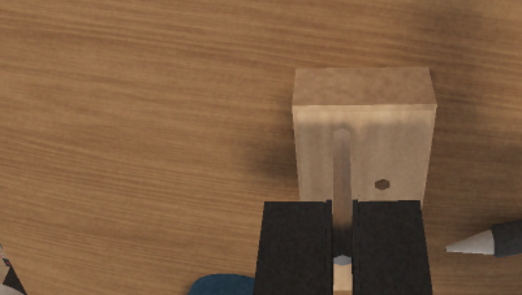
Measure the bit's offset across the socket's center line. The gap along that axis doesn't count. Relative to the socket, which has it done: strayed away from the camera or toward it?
toward
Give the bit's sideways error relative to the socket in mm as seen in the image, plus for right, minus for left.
-9.8 mm
